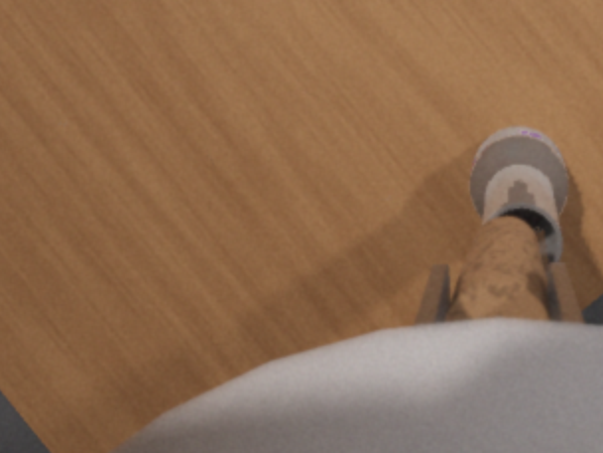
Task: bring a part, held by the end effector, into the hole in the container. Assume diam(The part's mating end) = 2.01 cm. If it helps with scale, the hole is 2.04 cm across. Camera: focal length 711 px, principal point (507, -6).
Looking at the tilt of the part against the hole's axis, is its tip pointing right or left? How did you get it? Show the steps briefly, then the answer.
Tip at (505, 248)
30 mm back along its center line: (500, 302)
If it were straight, that would be at (504, 298)
The difference has a component of 4.1 px left
At about 4.66 px/mm, that's 4.1 / 4.66 = 0.9 mm
Its rear end leans asin(0.9 / 30) = 2° that way, so its tip points right
=> Right
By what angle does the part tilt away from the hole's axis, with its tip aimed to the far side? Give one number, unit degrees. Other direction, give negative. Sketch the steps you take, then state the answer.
Tip at (505, 248)
30 mm back along its center line: (500, 302)
If it were straight, that would be at (504, 298)
The difference has a component of 4.0 px to the far side
At about 4.67 px/mm, that's 4.0 / 4.67 = 0.9 mm
Its rear end leans asin(0.9 / 30) = 2° that way, so its tip points to the near side
=> -2
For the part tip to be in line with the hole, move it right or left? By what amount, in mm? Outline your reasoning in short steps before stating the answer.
Tip at (505, 248), hole at (521, 244)
Gap along the axis ≈ 14.8 mm
Pushed straight in, it lands at (506, 229)
Its miss has a component of 14.8 px left
Scale that way ≈ 3.6 px/mm
Offset = 14.8 / 3.6 = 4.1 mm
=> 4.1 mm right
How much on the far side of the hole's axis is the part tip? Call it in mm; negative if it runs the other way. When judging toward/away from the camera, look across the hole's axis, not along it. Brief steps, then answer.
Tip at (505, 248), hole at (521, 244)
Gap along the axis ≈ 14.8 mm
Pushed straight in, it lands at (506, 229)
Its miss has a component of 15.3 px to the near side
Scale that way ≈ 3.61 px/mm
Offset = 15.3 / 3.61 = 4.2 mm
=> -4.2
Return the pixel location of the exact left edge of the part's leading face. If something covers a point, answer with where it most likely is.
(473, 248)
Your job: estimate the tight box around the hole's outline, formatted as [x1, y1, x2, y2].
[484, 208, 557, 281]
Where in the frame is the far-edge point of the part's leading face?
(506, 280)
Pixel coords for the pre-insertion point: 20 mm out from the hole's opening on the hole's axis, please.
(522, 272)
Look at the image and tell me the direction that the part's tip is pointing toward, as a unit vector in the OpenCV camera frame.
[0.03, -0.03, 1.00]
